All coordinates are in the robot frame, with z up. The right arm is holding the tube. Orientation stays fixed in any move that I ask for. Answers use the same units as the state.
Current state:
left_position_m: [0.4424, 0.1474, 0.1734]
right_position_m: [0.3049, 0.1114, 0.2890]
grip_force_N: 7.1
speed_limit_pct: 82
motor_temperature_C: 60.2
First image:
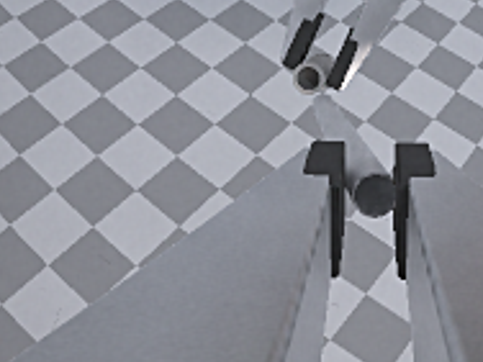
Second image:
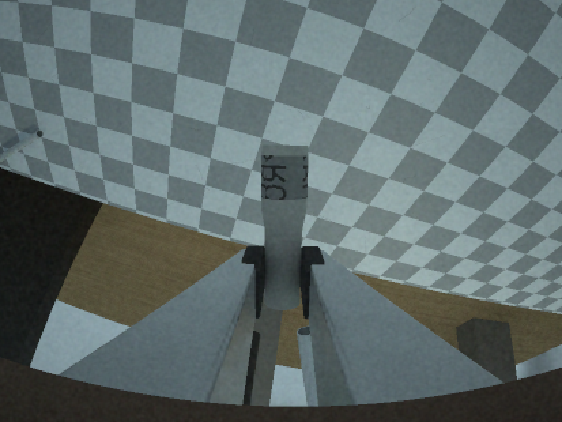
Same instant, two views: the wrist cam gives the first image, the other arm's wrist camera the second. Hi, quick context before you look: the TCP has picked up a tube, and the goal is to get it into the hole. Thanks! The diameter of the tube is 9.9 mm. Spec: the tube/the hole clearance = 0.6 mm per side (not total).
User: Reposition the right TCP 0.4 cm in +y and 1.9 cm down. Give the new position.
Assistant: [0.3049, 0.1154, 0.2700]
